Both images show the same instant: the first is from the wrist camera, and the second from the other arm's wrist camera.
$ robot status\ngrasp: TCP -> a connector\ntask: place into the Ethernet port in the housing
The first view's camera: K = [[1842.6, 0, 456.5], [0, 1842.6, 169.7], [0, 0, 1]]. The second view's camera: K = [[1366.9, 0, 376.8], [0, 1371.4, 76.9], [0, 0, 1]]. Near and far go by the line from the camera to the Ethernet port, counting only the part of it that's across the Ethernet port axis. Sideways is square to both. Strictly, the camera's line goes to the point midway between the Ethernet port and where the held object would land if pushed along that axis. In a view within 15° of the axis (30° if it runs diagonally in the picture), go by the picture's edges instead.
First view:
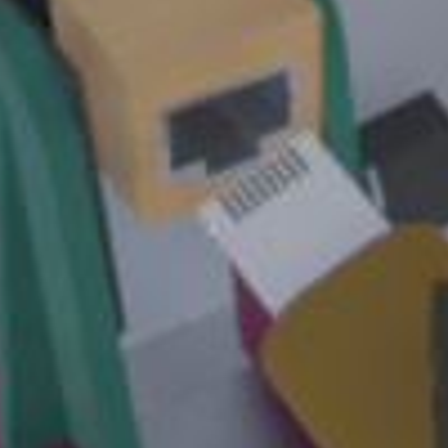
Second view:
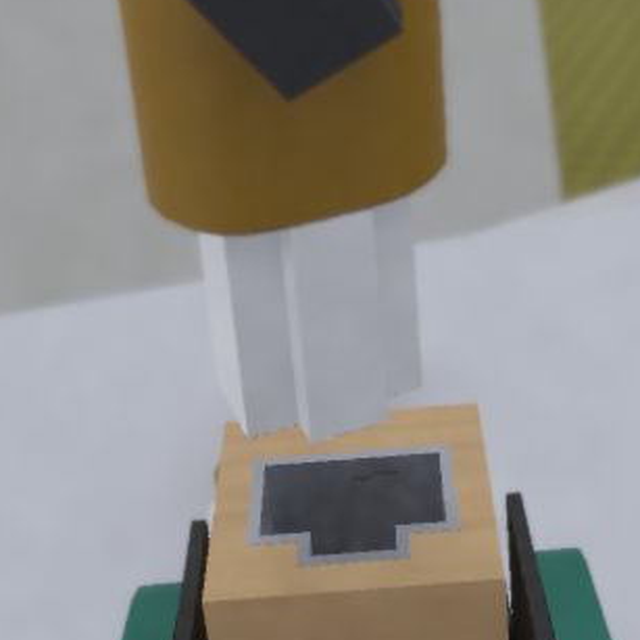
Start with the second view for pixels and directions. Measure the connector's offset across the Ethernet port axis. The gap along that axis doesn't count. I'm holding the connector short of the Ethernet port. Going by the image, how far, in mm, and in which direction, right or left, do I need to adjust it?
1.4 mm, right
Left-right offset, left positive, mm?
1.4 mm
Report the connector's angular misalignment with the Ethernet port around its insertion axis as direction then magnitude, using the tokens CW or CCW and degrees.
CCW 21
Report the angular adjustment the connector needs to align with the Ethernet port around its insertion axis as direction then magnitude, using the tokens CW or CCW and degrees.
CW 21
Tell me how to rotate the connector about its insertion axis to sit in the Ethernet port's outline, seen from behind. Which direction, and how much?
Clockwise, 21 degrees
